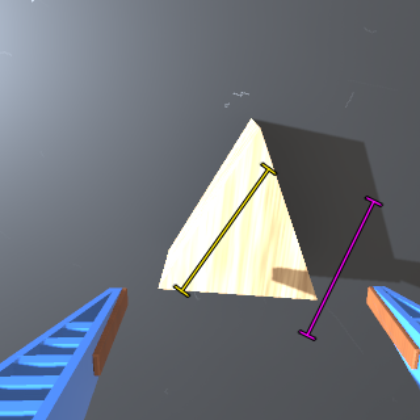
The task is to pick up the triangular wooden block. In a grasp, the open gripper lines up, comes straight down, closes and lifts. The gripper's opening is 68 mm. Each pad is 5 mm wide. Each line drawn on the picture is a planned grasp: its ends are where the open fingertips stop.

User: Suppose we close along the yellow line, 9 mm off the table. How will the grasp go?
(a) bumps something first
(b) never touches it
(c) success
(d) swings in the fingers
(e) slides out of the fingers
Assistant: a
